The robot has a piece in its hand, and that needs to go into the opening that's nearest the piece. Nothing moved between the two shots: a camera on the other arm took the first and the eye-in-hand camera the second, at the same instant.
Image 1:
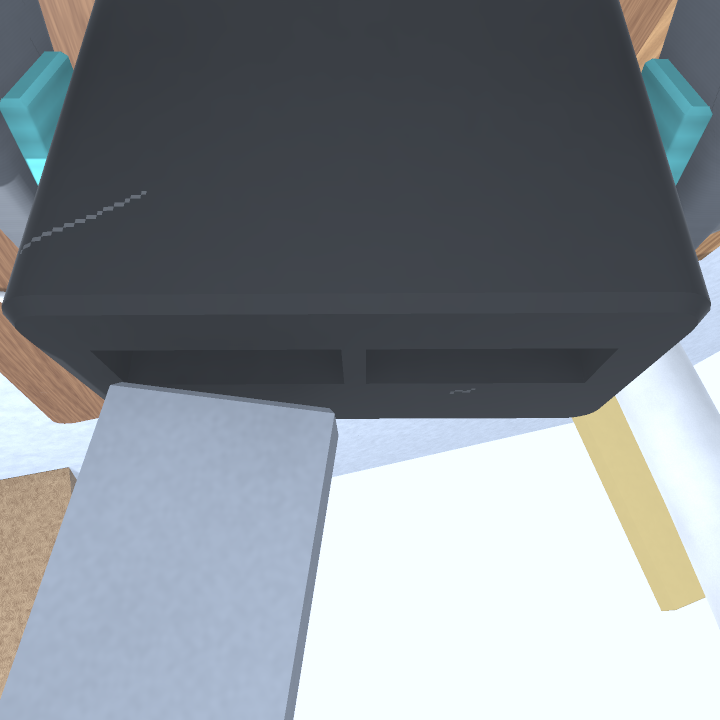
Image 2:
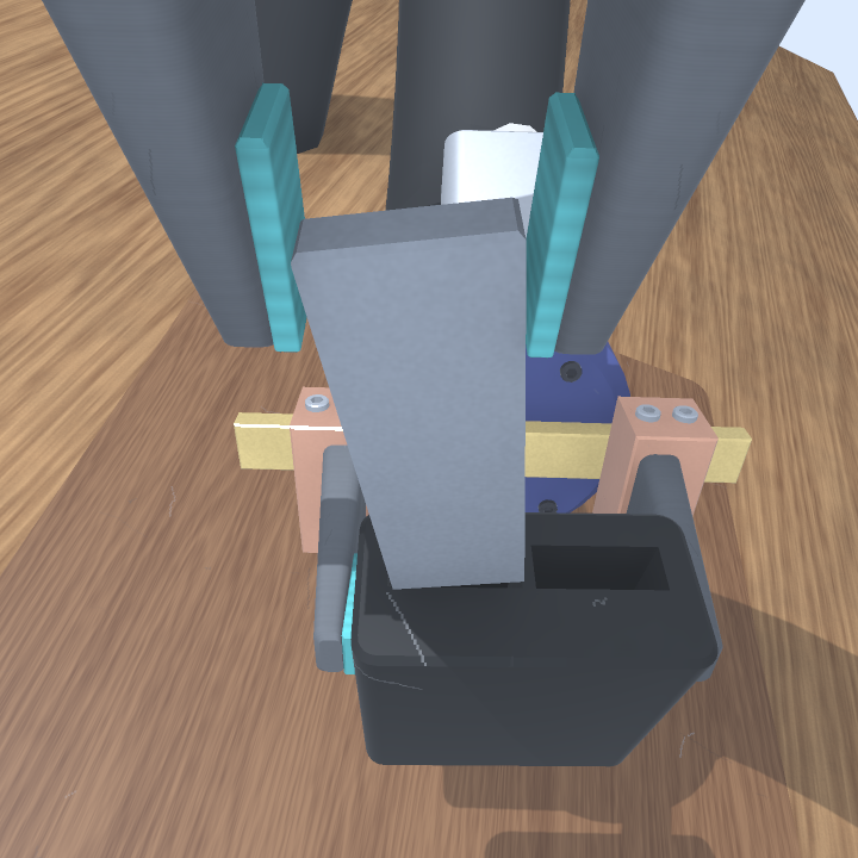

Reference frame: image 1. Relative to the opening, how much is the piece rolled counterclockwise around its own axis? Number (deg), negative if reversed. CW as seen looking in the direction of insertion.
0
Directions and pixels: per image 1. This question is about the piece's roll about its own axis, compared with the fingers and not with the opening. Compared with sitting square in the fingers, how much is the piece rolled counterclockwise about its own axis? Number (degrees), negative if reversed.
0
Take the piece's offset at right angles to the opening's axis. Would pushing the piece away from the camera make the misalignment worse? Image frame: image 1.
Yes
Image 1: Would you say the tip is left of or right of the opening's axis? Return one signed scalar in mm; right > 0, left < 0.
0.7
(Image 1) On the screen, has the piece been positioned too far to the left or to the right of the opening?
It has been positioned too far to the right.
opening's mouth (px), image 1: (226, 368)
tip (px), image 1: (231, 405)
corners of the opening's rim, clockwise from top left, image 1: (89, 350), (341, 349), (344, 383), (126, 384)
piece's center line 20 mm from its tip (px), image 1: (167, 660)
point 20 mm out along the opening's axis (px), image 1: (198, 624)
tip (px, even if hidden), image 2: (457, 568)
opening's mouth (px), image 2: (454, 565)
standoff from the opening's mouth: 2.7 mm
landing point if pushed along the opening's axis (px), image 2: (456, 576)
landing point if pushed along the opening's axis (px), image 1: (233, 377)
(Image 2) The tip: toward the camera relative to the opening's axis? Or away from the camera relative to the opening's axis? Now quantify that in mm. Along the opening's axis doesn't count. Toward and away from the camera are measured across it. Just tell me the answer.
toward, 1.9 mm
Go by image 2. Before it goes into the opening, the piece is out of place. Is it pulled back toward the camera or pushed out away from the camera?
Pulled back
